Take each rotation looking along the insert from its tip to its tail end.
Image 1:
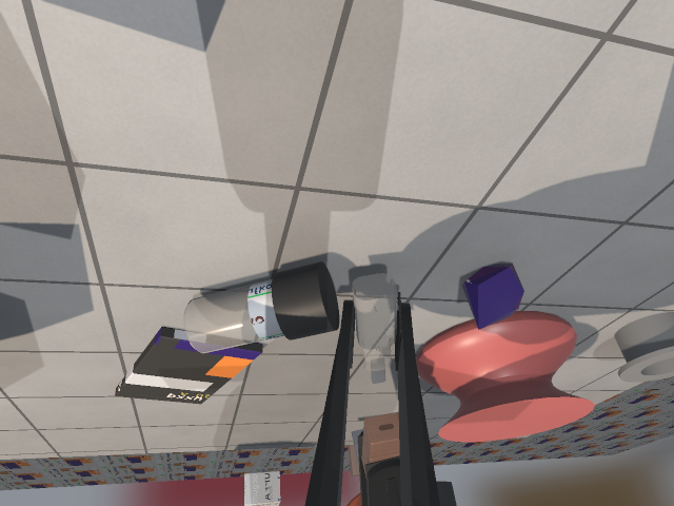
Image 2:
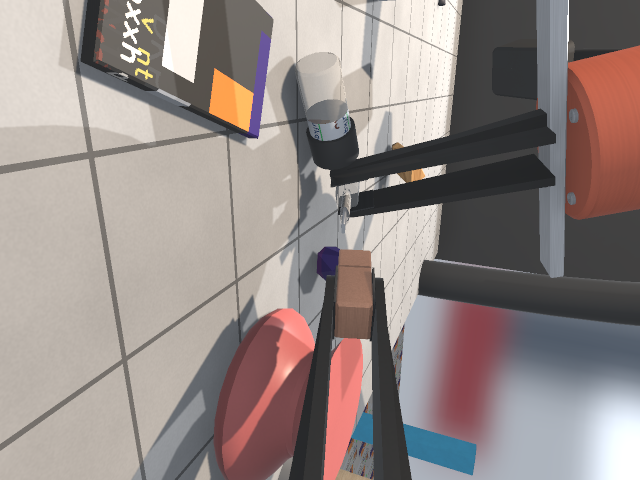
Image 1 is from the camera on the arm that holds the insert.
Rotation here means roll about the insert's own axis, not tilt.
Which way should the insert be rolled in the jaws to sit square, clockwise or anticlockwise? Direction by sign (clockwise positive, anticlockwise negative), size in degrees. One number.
-13
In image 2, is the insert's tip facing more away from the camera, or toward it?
toward
